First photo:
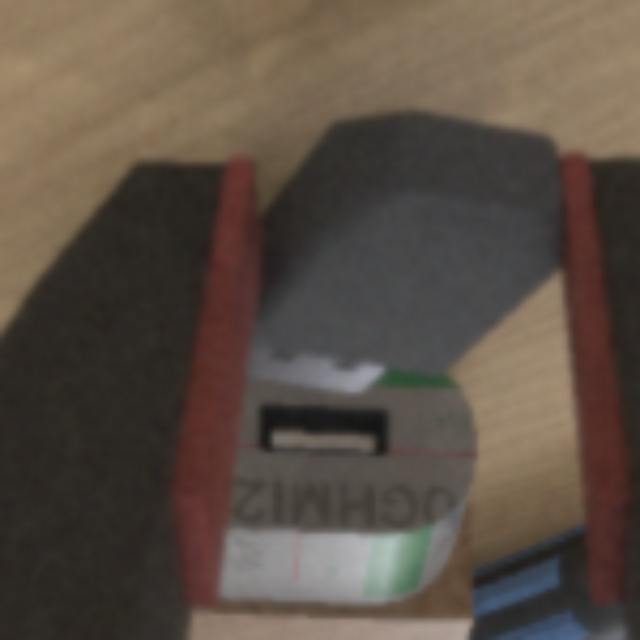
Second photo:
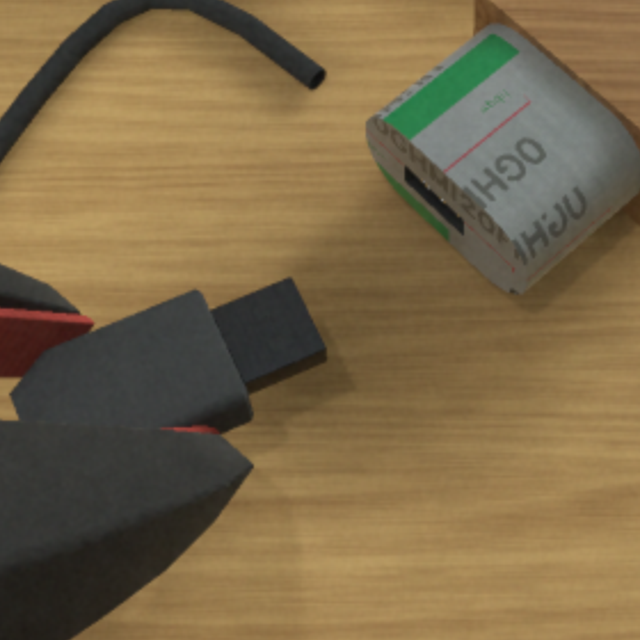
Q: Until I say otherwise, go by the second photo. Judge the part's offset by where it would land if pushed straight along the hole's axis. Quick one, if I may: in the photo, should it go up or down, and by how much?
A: Up, 1.7 mm

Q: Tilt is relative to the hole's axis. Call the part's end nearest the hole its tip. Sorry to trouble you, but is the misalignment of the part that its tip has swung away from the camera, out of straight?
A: No

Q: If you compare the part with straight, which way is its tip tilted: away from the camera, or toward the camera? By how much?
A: Toward the camera, 4 degrees

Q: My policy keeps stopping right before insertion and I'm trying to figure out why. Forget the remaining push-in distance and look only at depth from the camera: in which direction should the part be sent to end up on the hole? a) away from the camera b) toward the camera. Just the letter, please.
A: a

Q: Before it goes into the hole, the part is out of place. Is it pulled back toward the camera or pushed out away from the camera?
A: Pulled back

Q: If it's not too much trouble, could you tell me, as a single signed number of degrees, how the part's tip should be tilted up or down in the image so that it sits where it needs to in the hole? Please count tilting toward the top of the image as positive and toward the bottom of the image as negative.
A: +17°

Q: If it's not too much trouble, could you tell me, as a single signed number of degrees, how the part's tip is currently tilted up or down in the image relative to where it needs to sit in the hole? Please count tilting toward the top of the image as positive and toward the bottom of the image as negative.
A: -17°

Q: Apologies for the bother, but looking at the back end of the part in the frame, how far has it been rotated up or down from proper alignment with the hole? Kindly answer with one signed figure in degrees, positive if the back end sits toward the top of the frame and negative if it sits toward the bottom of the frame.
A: +17°
